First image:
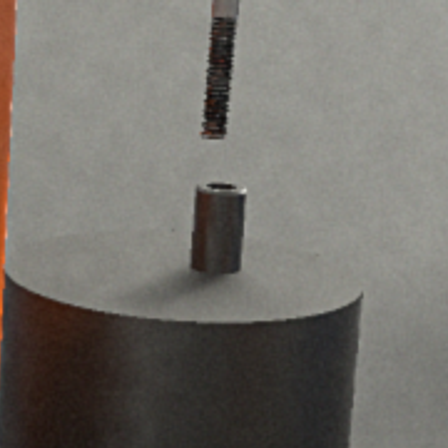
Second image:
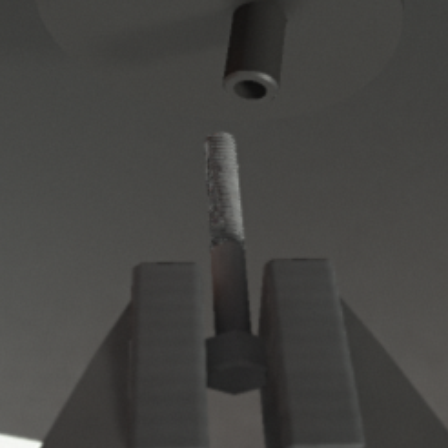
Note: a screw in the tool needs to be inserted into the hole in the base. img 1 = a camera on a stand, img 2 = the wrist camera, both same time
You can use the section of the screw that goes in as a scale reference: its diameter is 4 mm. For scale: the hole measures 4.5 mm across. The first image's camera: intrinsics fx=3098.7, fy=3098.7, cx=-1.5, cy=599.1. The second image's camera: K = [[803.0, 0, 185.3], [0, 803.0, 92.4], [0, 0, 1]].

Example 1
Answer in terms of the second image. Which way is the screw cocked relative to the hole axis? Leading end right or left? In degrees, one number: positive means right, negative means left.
-9

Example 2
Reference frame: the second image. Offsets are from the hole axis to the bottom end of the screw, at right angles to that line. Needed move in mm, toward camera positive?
1.6 mm

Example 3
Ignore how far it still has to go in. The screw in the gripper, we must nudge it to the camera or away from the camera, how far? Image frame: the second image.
To the camera, 1.6 mm.

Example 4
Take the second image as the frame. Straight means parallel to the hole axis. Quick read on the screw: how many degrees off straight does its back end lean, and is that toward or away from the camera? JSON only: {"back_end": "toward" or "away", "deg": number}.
{"back_end": "toward", "deg": 12}

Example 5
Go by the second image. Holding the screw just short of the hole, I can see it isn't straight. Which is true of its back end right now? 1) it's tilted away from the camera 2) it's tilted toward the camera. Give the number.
2

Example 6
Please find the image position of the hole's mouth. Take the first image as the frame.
(221, 186)

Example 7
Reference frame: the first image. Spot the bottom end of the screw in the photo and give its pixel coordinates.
(213, 138)

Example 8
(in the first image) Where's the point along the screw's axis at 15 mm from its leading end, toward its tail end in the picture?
(223, 33)

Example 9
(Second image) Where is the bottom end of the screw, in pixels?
(219, 141)

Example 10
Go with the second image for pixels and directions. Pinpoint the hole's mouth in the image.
(250, 90)

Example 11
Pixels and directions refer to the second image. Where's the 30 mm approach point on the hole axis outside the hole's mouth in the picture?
(221, 309)

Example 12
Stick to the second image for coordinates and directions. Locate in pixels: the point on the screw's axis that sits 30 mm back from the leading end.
(235, 358)

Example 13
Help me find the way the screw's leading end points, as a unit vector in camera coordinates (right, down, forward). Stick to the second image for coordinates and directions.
[-0.02, -0.69, 0.72]

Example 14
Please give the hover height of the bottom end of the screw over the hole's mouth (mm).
7.6 mm

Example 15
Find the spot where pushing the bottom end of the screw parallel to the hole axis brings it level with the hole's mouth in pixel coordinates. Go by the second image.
(227, 93)

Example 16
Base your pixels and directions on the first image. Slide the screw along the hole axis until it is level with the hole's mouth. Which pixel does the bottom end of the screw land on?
(209, 190)

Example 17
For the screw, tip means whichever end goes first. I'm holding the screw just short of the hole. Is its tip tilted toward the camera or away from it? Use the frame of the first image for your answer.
Toward the camera.
